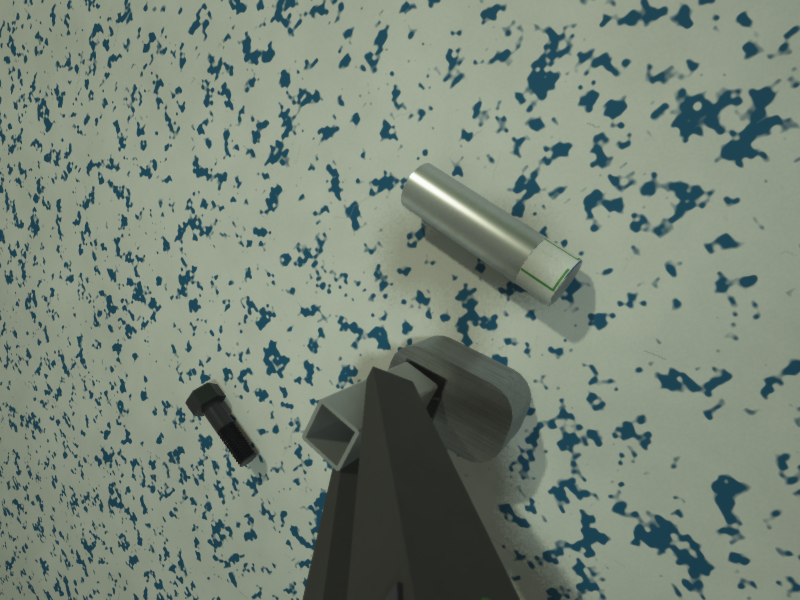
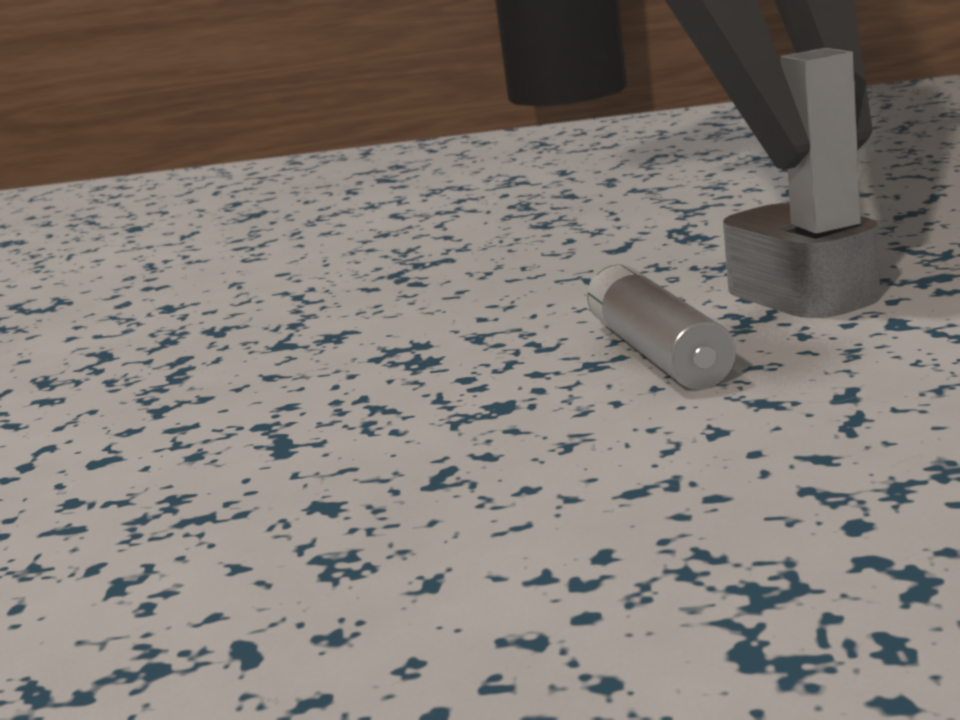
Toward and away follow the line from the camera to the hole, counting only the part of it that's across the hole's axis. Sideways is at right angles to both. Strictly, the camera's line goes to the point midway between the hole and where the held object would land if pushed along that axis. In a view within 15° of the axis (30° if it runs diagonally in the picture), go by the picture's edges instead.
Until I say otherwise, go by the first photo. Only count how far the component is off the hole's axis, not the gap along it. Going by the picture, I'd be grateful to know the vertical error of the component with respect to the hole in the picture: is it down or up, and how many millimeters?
Up, 1 mm
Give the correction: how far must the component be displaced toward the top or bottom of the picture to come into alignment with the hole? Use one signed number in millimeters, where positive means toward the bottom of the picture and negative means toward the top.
+1 mm
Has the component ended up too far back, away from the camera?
Yes
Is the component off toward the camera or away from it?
away
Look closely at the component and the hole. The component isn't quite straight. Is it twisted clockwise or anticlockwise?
clockwise
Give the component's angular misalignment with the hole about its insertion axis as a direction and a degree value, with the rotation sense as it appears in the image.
clockwise 9.3 deg
